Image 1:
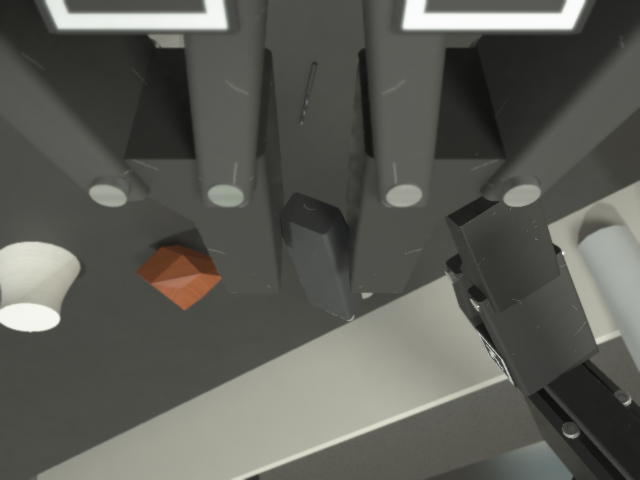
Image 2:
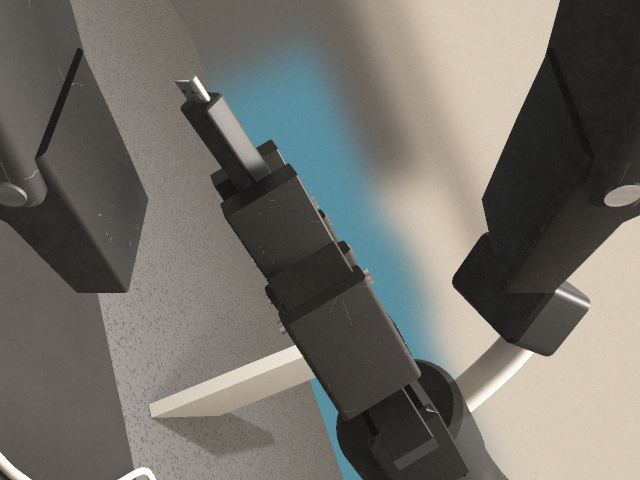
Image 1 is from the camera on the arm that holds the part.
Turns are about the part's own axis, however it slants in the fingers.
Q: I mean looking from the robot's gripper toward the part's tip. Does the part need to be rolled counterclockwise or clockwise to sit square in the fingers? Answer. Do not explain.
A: counterclockwise

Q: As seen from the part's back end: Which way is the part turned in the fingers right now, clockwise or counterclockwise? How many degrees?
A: clockwise, 30°

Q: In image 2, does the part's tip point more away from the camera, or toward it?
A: toward

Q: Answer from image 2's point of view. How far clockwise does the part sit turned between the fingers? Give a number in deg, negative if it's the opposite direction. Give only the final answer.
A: -30

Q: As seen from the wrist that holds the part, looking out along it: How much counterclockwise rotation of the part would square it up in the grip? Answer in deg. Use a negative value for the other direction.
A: 30
